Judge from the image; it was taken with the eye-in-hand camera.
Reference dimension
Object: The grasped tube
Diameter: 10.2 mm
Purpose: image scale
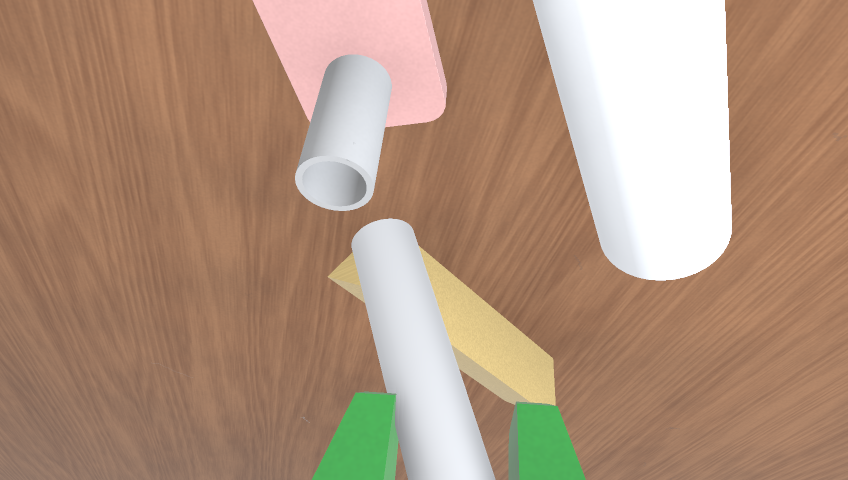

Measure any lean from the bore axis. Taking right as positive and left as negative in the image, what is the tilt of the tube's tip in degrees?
-18.7°
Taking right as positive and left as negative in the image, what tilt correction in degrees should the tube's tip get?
18.7°
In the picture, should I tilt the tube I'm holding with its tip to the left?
No
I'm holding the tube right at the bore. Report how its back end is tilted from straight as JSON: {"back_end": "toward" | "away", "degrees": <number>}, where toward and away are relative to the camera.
{"back_end": "toward", "degrees": 4.6}
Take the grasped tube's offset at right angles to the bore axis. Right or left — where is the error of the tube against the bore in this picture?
Right
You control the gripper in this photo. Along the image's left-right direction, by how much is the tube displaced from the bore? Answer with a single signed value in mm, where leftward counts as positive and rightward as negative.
-9.7 mm
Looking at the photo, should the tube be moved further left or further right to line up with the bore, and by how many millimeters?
Further left, 9.7 mm
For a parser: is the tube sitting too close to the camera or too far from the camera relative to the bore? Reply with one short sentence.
It is too close to the camera.
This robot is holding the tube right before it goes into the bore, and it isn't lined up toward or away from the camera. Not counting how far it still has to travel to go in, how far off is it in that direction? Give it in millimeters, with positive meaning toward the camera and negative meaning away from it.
+3.8 mm
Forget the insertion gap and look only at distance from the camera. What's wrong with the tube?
Too close to the camera.
